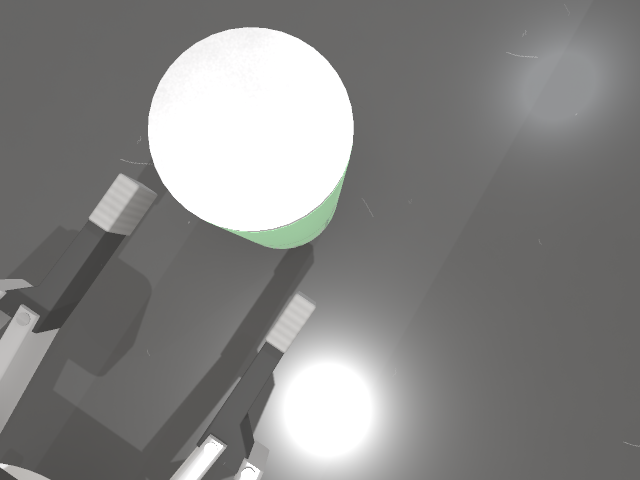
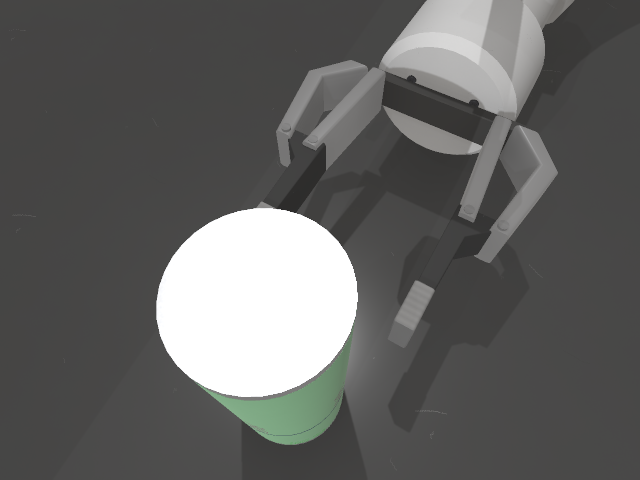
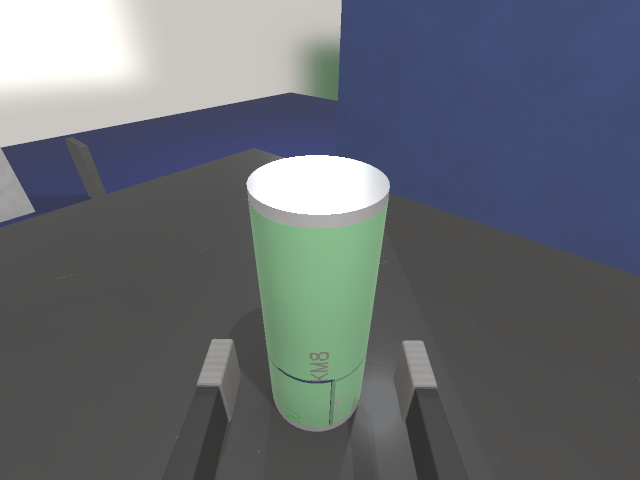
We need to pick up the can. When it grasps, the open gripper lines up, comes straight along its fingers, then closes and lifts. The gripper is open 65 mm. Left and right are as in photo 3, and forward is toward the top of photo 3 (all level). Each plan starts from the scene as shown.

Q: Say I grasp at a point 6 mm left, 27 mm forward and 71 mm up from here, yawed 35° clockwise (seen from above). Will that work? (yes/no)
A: yes

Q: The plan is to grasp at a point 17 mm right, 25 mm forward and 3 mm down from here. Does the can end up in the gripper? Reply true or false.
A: false

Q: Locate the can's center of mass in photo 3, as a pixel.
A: (317, 306)

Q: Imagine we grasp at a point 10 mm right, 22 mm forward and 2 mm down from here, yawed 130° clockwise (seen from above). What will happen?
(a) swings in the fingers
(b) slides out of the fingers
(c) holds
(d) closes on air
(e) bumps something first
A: c

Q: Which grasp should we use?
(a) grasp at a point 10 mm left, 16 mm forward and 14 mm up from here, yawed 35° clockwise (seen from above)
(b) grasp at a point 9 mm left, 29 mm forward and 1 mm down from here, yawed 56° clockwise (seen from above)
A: (b)

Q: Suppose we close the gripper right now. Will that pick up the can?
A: No.

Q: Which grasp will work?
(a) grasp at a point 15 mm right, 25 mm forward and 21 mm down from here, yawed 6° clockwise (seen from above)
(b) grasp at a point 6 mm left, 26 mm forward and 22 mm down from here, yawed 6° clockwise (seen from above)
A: (b)

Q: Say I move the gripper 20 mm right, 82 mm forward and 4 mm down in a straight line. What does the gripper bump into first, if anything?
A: The can
